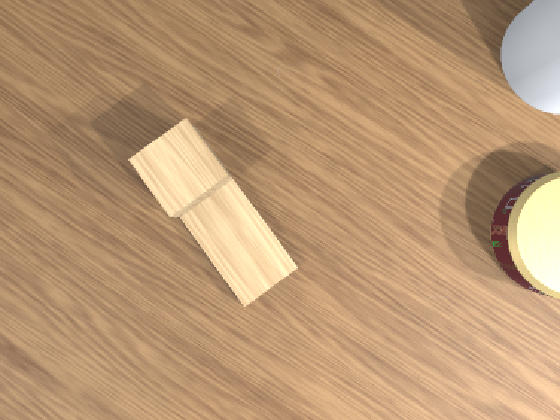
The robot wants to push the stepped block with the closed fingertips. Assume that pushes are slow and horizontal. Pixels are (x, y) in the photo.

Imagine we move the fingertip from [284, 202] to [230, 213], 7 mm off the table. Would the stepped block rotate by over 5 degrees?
Yes
